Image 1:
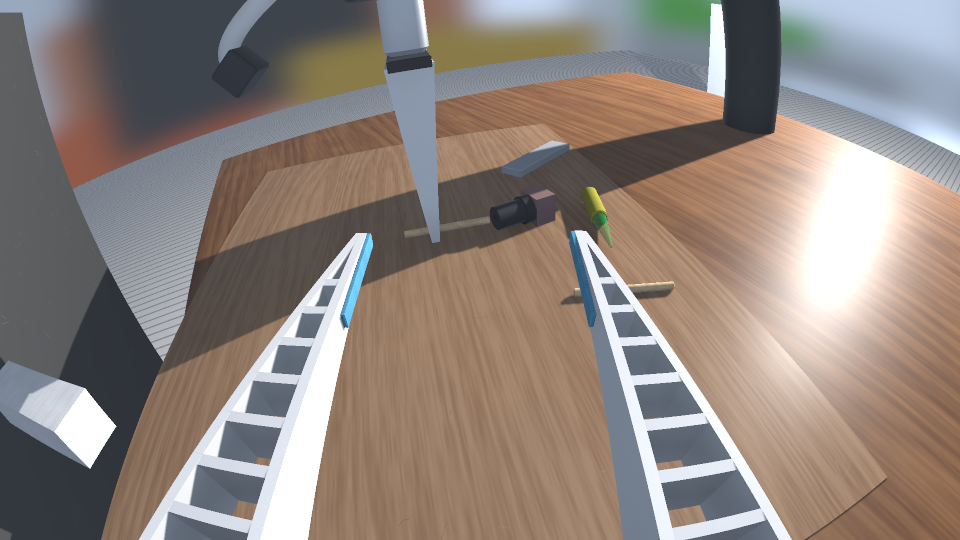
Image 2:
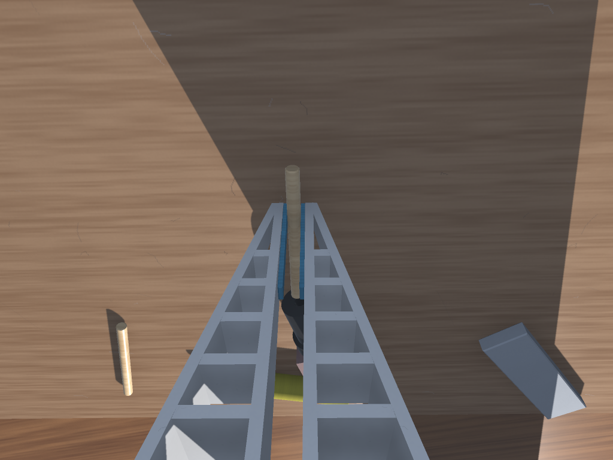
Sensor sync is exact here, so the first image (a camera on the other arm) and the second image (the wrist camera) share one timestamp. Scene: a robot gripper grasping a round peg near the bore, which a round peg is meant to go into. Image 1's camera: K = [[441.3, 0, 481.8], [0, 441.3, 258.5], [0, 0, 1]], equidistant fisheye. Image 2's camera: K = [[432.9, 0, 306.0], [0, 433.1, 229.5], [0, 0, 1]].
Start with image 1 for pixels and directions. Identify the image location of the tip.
x=489, y=219
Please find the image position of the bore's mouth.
x=495, y=218
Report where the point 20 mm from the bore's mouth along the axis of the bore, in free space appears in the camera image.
x=470, y=226
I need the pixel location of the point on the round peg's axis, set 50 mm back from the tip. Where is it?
x=420, y=231
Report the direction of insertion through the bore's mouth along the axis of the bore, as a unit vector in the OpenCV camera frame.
[0.89, -0.32, 0.34]
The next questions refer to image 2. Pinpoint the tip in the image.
x=297, y=294
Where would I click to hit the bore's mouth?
x=300, y=300
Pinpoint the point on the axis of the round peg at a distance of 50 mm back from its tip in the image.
x=293, y=196
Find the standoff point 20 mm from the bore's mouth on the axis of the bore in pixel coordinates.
x=285, y=268
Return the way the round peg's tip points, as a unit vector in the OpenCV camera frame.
[0.01, 0.77, 0.63]
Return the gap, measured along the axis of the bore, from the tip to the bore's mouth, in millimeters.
4.5 mm
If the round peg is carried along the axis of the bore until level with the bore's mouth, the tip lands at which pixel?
x=300, y=301
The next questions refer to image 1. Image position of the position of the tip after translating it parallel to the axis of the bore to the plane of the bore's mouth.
x=495, y=217
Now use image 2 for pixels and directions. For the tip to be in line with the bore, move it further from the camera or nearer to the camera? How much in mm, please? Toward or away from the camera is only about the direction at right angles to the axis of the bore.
further, 0.6 mm
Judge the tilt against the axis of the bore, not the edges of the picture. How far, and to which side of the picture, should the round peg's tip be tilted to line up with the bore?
16° to the right
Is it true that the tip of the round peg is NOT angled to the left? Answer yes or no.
no
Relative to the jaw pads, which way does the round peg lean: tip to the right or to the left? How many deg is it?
0 deg
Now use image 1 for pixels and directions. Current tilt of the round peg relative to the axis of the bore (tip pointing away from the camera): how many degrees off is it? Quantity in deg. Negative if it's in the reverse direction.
-14
